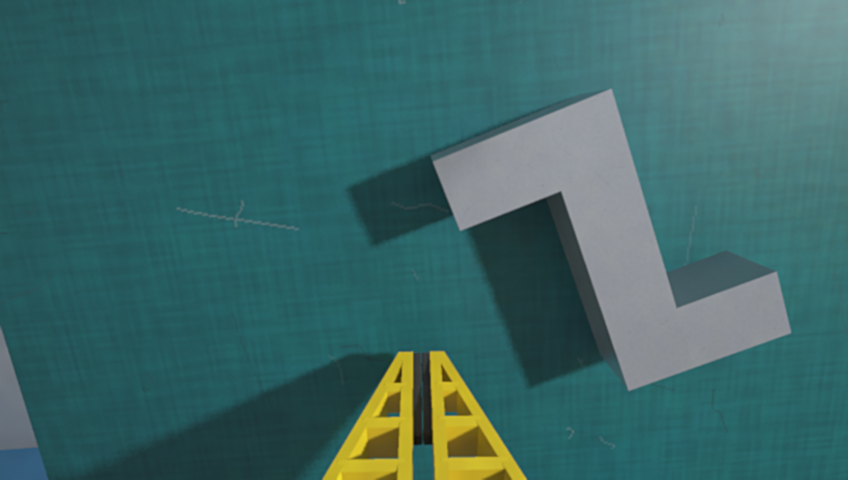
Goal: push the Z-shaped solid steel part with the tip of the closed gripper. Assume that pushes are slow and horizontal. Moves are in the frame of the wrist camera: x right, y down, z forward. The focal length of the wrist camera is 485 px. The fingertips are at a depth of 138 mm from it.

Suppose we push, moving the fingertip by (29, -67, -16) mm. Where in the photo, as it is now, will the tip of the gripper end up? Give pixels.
(536, 105)

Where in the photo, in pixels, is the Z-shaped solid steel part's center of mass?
(605, 241)

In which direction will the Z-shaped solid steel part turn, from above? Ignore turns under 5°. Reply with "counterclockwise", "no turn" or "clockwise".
clockwise

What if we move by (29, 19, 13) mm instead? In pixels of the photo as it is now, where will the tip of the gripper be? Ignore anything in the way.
(514, 407)

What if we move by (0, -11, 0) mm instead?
(421, 319)
